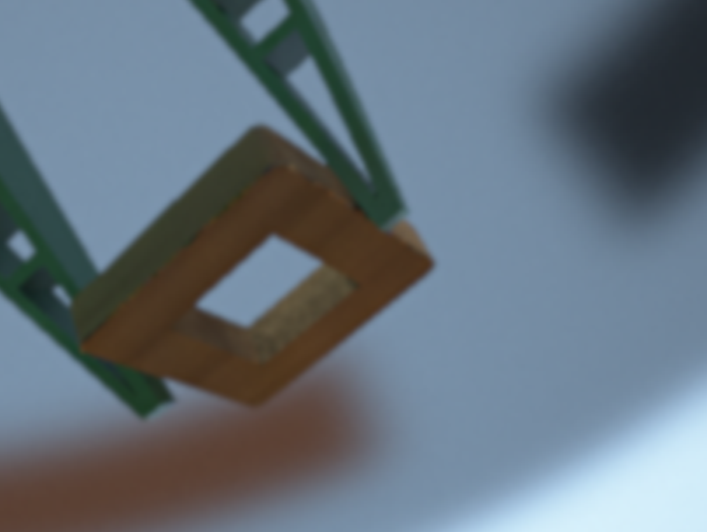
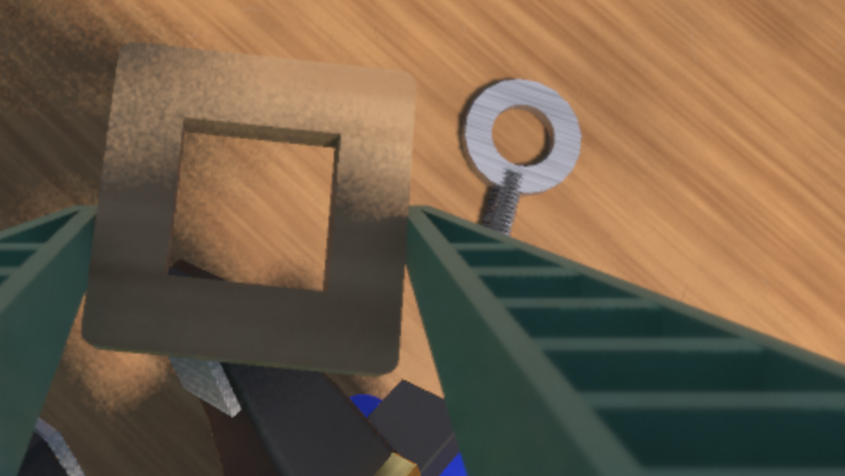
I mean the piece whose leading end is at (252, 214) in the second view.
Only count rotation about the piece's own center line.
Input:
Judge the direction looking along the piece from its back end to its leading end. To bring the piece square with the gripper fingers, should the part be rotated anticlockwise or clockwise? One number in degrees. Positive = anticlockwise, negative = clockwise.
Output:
5
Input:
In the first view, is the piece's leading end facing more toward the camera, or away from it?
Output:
toward
